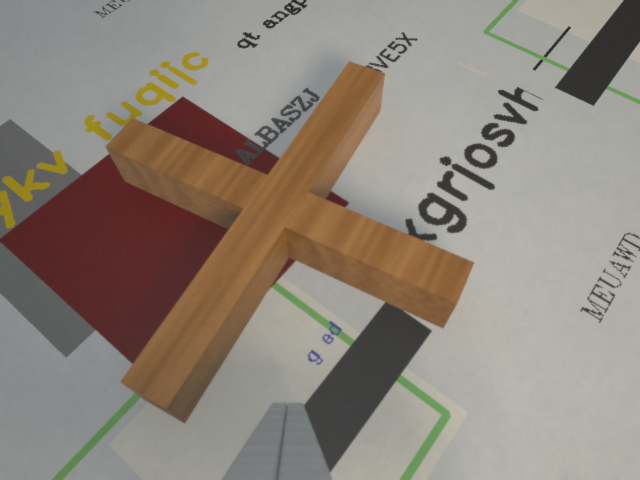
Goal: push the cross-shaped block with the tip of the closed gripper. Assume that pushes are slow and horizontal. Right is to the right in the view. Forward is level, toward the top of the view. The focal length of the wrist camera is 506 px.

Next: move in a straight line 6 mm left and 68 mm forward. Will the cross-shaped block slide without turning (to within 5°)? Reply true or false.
true

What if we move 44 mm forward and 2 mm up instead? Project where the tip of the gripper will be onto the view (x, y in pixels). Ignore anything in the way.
[292, 276]
